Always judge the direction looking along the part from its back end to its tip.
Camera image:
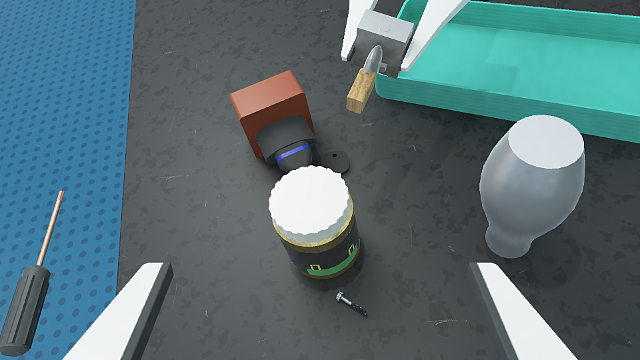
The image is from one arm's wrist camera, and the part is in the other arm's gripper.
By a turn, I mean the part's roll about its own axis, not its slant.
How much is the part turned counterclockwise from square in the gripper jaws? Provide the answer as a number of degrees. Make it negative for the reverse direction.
12
